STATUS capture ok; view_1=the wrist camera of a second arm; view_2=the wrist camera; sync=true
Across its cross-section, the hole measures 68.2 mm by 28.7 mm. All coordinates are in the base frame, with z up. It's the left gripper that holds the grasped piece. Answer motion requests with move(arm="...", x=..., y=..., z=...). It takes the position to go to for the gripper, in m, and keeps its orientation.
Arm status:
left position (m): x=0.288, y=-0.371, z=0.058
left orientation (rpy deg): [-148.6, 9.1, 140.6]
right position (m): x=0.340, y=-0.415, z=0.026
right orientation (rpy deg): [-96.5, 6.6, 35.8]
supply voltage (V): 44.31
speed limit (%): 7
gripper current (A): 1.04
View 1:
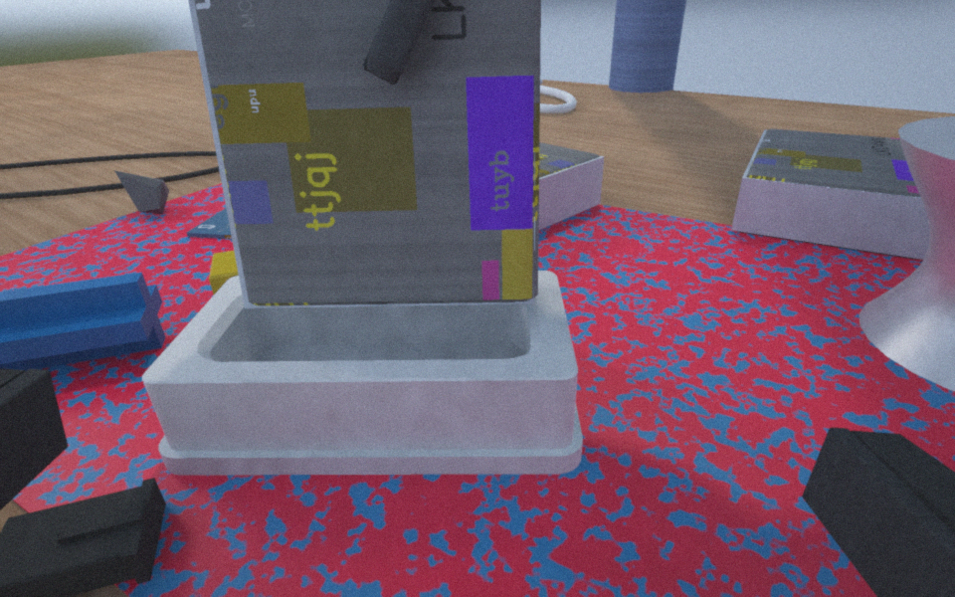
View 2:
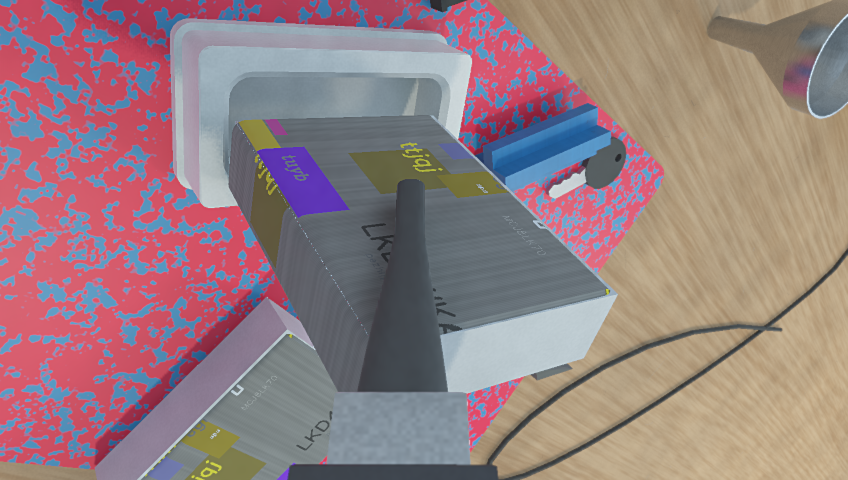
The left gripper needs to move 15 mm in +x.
move(arm="left", x=0.303, y=-0.371, z=0.058)
